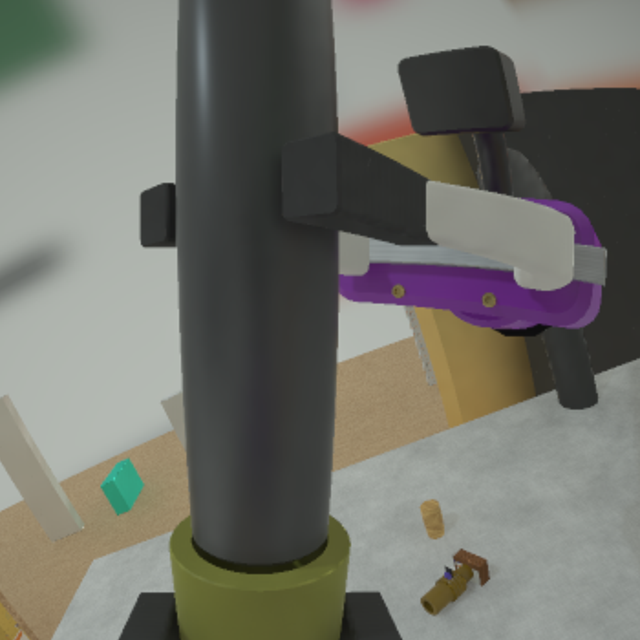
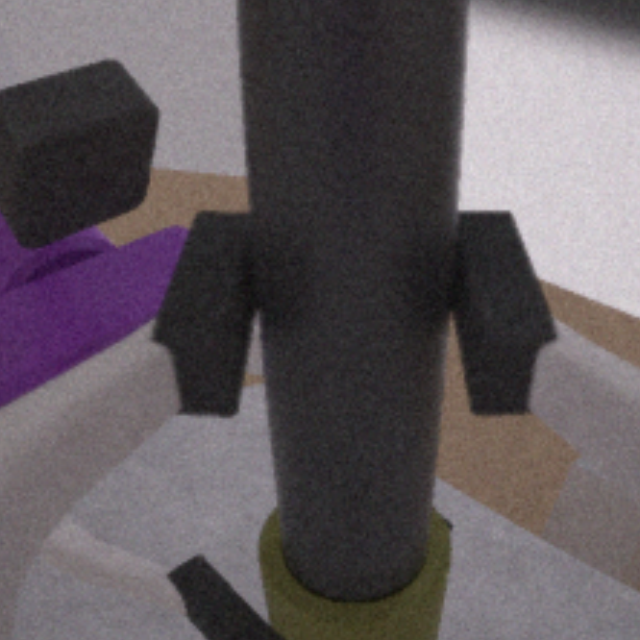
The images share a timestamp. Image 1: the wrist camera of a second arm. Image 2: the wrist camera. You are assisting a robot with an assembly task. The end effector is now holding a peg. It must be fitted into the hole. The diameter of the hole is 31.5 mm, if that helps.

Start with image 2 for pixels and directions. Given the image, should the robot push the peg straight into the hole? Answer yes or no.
Yes. It's lined up and straight, so guide it straight in.
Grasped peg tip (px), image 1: (260, 534)
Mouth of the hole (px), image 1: (259, 535)
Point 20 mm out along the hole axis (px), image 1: (259, 453)
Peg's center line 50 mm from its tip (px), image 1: (258, 308)
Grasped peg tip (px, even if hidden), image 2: (355, 545)
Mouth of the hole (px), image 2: (354, 544)
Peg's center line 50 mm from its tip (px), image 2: (354, 380)
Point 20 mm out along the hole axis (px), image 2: (354, 488)
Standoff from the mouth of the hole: 0 mm
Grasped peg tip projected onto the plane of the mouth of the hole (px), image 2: (355, 545)
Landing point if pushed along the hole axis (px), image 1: (260, 535)
